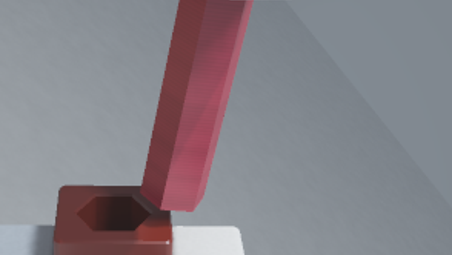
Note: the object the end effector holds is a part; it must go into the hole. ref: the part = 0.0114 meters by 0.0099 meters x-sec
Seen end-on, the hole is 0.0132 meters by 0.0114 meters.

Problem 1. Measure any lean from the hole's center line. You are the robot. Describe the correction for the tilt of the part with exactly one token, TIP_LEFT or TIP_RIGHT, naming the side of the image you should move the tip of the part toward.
TIP_RIGHT
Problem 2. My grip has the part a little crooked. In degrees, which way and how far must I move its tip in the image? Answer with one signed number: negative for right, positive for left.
-9°
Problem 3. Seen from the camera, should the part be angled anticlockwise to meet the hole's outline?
No
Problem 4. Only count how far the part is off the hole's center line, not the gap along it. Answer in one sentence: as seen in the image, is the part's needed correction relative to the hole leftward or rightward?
Its needed correction is leftward.
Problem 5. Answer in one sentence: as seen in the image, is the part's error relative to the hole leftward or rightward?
Its error is rightward.
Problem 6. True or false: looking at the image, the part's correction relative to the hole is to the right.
False
